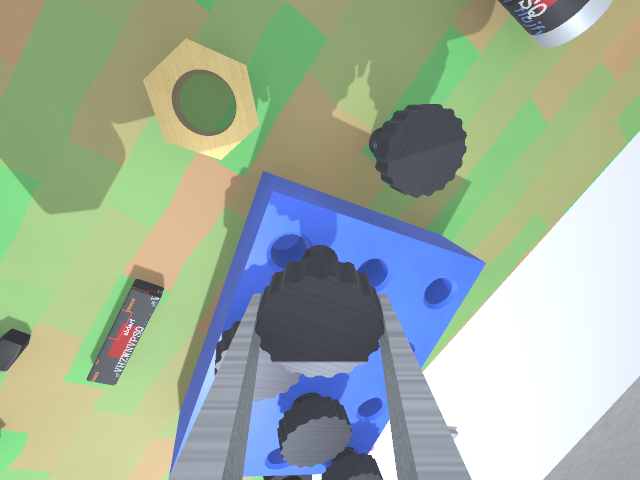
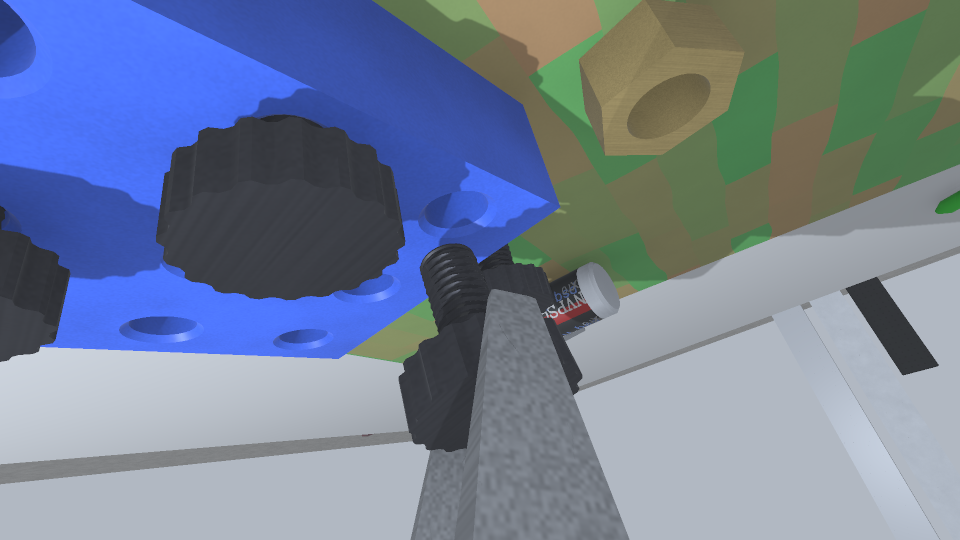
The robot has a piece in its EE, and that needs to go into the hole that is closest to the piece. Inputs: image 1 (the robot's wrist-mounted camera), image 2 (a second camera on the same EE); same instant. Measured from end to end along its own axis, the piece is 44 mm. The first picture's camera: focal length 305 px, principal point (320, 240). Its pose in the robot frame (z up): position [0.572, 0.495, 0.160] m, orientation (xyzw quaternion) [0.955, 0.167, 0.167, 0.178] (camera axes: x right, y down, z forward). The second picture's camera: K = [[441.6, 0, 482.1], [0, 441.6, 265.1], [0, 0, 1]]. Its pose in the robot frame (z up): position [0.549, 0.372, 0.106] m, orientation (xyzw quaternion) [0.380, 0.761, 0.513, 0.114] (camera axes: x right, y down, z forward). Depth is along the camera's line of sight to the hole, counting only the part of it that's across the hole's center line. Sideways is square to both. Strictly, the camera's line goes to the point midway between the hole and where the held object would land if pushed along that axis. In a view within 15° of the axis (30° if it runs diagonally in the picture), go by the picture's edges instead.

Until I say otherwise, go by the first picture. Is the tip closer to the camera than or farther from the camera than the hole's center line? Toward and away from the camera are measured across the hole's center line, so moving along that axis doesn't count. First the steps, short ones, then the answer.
The first picture: tip at (319, 260), hole at (290, 253)
The second picture: tip at (447, 262), hole at (458, 216)
Let g be the gap along the axis, d the offset away from the first picture's camera, and s the offset to the right in the first picture
s ≈ 10.2 mm
In the first picture it looks 7.3 mm out along the axis: 0.47 g + 0.88 d - 0.07 s = 7.3
In the second picture it looks 11.7 mm out along the axis: 0.83 g - 0.04 d + 0.55 s = 11.7
Solving: g = 7.6 mm, d = 5.1 mm
=> farther
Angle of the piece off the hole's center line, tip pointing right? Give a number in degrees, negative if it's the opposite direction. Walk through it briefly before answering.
Tip at (319, 260)
30 mm back along its center line: (319, 302)
If it were straight, that would be at (342, 300)
The difference has a component of 21.4 px left
At about 2.94 px/mm, that's 21.4 / 2.94 = 7.3 mm
Its rear end leans asin(7.3 / 30) = 14° that way, so its tip points right
=> 14
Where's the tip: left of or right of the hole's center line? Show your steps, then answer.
Tip at (319, 260), hole at (290, 253)
Gap along the axis ≈ 7.6 mm
Pushed straight in, it lands at (315, 252)
Its miss has a component of 22.9 px right
Scale that way ≈ 2.25 px/mm
Offset = 22.9 / 2.25 = 10.2 mm
=> right
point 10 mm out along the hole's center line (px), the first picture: (294, 264)
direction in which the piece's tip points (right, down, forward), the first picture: [0.00, -0.41, 0.91]
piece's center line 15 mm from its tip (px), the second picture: (462, 304)
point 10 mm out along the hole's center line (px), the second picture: (465, 248)
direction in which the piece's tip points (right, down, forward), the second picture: [-0.30, -0.71, 0.64]
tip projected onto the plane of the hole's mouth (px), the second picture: (442, 239)
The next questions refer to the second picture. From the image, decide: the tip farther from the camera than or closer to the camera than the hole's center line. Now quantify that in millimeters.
9.9 mm farther
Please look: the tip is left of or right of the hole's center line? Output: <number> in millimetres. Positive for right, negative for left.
-5.6
